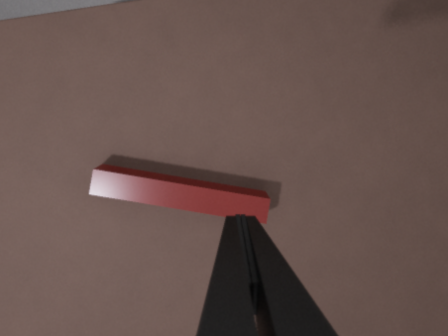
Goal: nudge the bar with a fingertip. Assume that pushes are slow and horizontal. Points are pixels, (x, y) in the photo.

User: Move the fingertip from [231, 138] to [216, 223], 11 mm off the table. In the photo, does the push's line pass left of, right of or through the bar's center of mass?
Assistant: Right of it

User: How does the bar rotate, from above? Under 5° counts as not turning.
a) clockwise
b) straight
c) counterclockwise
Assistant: a
